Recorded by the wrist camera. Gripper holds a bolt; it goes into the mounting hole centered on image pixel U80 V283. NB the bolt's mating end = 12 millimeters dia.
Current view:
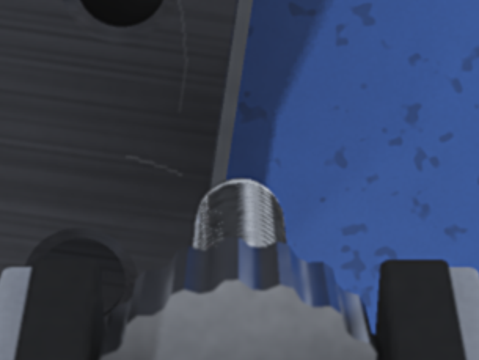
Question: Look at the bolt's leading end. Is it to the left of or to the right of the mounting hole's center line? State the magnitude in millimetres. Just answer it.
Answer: Right, 21 mm
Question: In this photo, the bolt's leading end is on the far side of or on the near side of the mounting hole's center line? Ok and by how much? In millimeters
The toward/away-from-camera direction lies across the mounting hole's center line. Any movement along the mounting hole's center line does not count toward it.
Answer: Near side, 15 mm
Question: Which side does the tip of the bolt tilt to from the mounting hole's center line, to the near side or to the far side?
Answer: Near side
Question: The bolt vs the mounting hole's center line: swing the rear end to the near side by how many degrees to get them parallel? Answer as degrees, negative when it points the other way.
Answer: 2
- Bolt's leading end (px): x=240, y=219
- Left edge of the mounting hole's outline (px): x=36, y=277
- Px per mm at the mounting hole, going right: 7.0
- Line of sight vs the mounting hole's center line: 20°
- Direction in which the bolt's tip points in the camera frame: [0.00, -0.20, 0.98]
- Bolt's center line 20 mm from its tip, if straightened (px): x=242, y=267
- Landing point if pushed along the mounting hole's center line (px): x=239, y=200
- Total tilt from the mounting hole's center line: 2°
